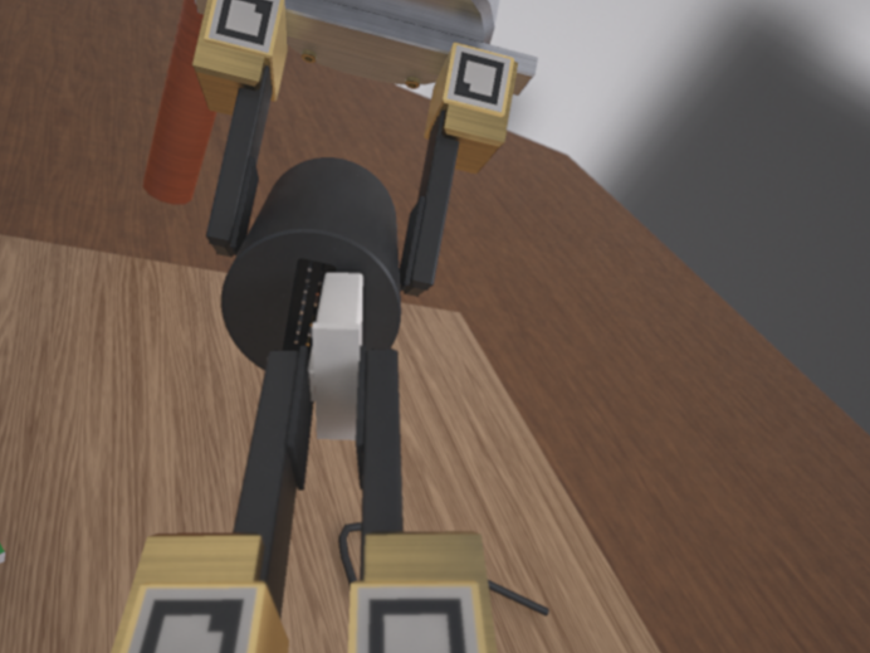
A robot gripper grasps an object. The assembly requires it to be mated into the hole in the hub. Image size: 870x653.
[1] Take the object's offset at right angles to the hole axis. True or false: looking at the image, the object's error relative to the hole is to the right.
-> True
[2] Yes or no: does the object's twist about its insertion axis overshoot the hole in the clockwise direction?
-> No
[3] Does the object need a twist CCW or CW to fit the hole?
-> It needs an 11° twist CW.
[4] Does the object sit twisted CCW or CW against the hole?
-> It sits twisted 11° CCW.
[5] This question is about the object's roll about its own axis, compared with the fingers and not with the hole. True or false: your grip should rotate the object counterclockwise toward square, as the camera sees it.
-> True
